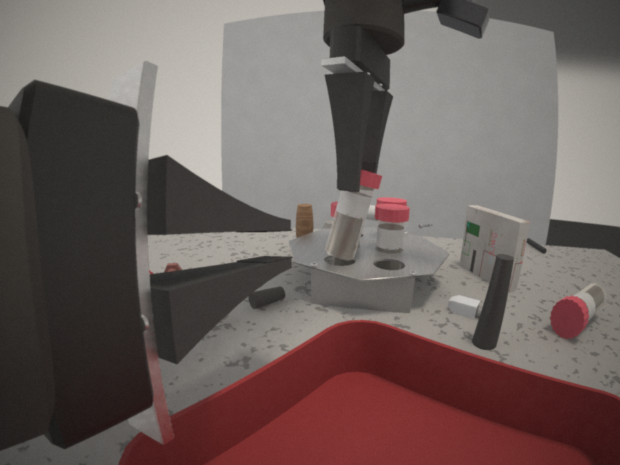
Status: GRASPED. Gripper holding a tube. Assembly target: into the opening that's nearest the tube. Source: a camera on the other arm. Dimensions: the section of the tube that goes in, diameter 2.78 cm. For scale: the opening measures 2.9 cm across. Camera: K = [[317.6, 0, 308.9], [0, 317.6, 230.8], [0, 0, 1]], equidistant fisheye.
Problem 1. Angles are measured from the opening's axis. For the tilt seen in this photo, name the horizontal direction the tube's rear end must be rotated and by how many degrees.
Left, 14°

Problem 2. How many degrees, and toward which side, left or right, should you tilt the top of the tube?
14 degrees, left

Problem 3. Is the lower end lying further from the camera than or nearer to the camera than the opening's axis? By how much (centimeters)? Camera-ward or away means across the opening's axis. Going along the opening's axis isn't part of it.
Can't tell exactly from this view: somewhere between 0.50 cm nearer and 0.60 cm further. A closer look or another angle would help.

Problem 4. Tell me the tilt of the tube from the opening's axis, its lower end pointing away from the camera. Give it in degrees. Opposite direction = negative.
-2
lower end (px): (339, 254)
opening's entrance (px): (339, 260)
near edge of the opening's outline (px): (339, 265)
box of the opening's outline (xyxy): [324, 254, 355, 265]
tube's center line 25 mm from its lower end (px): (346, 229)
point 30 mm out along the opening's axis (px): (341, 228)
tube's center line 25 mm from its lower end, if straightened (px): (340, 228)
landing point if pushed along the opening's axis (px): (338, 259)
